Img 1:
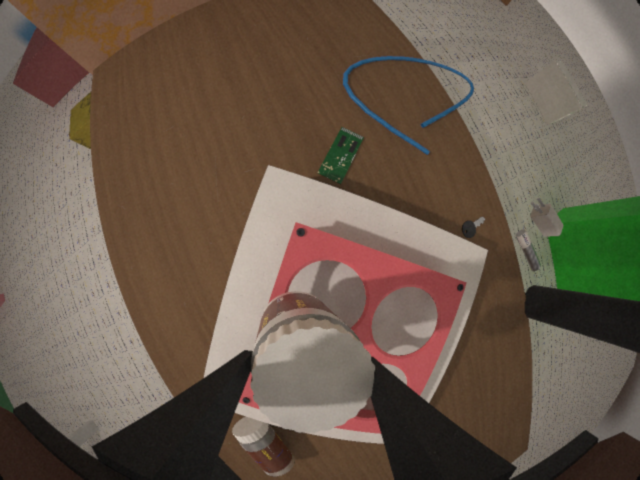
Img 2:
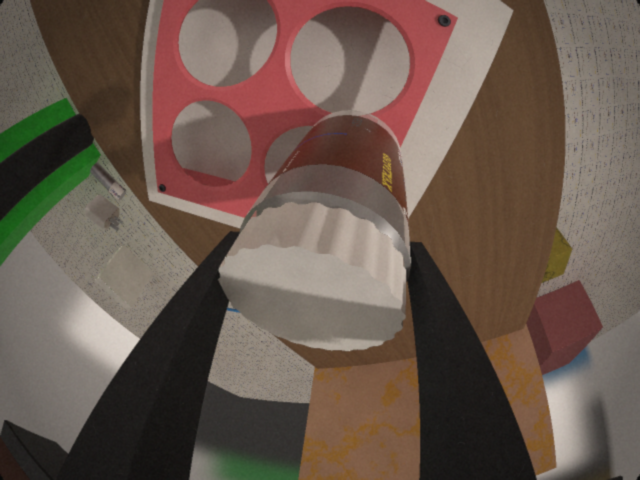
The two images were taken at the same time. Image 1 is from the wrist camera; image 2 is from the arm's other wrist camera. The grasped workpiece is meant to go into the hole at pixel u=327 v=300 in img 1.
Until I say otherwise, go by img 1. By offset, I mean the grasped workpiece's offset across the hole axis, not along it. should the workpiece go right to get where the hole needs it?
yes

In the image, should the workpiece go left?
No

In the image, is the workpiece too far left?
Yes

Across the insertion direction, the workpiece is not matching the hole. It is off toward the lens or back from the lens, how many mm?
Back from the lens, 12.9 mm.

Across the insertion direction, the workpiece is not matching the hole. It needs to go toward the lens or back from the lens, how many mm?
Toward the lens, 12.9 mm.

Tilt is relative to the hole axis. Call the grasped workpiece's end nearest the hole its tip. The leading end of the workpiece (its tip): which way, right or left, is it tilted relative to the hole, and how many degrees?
Left, 7°

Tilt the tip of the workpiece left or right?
Right

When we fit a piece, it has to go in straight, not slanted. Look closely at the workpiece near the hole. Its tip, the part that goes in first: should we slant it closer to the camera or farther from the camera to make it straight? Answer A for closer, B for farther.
A

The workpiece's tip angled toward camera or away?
away
